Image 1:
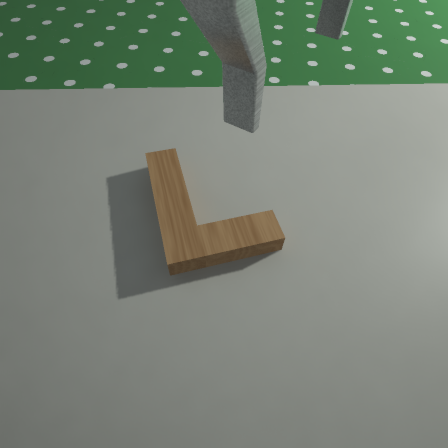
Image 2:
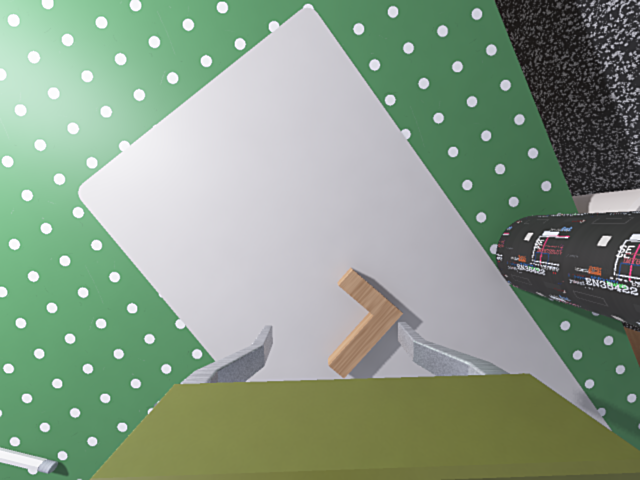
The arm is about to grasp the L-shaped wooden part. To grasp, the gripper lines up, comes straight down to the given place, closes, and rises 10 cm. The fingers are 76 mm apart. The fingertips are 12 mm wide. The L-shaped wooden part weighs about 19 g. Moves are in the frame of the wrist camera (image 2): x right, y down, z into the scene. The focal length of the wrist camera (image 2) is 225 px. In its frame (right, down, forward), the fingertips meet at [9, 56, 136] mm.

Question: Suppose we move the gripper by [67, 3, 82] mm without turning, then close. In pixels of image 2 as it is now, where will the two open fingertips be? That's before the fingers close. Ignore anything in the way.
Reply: [359, 302] and [437, 300]

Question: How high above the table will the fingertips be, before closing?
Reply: 7 mm

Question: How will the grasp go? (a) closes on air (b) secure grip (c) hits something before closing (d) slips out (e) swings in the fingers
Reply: c
